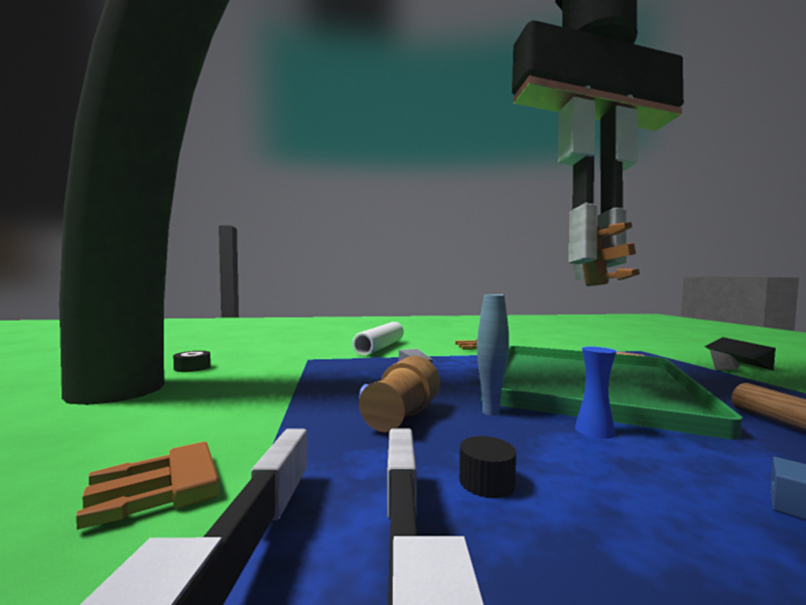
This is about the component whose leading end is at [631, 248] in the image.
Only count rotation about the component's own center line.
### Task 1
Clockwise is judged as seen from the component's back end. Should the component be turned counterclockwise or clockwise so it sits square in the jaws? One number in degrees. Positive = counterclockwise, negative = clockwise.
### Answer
14
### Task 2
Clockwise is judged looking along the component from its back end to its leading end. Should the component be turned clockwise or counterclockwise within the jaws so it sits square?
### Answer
Counterclockwise
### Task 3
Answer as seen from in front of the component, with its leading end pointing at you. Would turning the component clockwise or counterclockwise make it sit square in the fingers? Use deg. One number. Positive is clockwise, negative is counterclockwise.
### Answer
14
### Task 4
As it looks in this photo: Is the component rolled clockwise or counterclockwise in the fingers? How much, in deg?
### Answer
14° counterclockwise
